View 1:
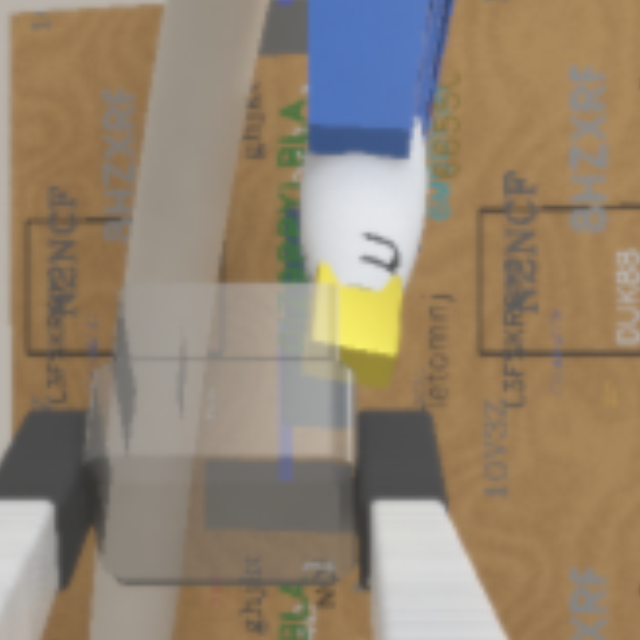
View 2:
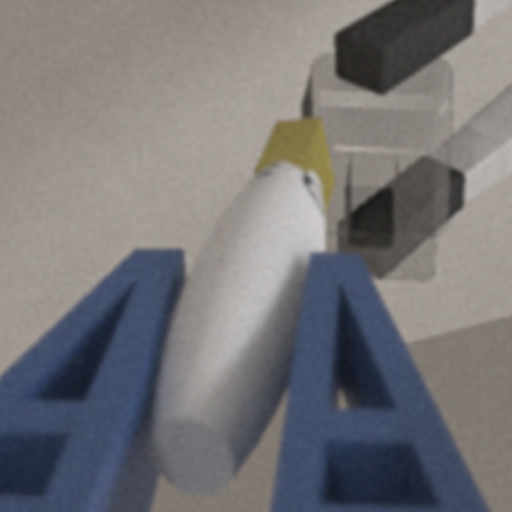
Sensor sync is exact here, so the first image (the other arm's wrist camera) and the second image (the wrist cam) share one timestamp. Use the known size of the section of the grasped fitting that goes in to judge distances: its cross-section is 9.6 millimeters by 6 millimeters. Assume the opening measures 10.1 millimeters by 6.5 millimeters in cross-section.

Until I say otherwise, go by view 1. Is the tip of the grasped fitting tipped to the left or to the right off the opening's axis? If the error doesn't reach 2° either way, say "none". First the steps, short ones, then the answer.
Tip at (349, 365)
30 mm back along its center line: (364, 180)
If it were straight, that would be at (347, 171)
The difference has a component of 17.5 px to the right
At about 8.34 px/mm, that's 17.5 / 8.34 = 2.1 mm
Its rear end leans asin(2.1 / 30) = 4° that way, so its tip points to the left
Final answer: left
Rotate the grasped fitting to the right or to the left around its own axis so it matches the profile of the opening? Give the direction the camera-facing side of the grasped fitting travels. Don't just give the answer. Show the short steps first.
Across its tip, its midline runs from (307, 357) to (391, 372)
Matched to the opening, that would run from (306, 362) to (391, 367)
So it's rolled about 11° to the right
Final answer: left
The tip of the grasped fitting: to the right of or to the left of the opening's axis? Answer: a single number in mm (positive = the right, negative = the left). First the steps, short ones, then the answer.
Tip at (349, 365), opening at (233, 338)
Gap along the axis ≈ 2.7 mm
Pushed straight in, it lands at (349, 384)
Its miss has a component of 116.6 px to the right
Scale that way ≈ 9.62 px/mm
Offset = 116.6 / 9.62 = 12.1 mm
Final answer: +12.1
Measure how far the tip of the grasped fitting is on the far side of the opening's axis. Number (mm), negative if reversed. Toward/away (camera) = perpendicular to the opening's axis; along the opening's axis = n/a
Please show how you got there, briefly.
View 1: tip at (349, 365), opening at (233, 338)
View 2: tip at (306, 151), opening at (369, 217)
Let g be the gap along the axis, d the offset away from view 1's camera, and s the offset to the right in view 1
s ≈ 12.1 mm
In view 1 it looks -2.2 mm out along the axis: 0.77 g - 0.64 d + 0.03 s = -2.2
In view 2 it looks -8.9 mm across the axis (right is positive): -0.99 d - 0.14 s = -8.9
Solving: g = 2.7 mm, d = 7.3 mm
Final answer: +7.3
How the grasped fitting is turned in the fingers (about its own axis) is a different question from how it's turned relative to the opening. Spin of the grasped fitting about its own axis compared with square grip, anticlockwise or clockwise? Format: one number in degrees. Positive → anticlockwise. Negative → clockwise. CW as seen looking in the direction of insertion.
+10
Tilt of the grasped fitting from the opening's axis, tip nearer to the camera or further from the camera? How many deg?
3° nearer
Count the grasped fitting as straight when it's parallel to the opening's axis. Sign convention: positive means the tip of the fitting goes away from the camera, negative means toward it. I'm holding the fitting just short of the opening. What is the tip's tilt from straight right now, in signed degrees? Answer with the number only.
-3
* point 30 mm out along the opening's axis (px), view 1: (244, 139)
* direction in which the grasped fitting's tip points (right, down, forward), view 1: [-0.07, 0.73, -0.68]
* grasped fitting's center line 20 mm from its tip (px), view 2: (271, 245)
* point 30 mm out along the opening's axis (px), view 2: (345, 393)
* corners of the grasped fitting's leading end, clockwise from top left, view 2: (277, 120), (321, 116), (335, 180), (291, 184)
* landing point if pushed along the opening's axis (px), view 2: (309, 138)
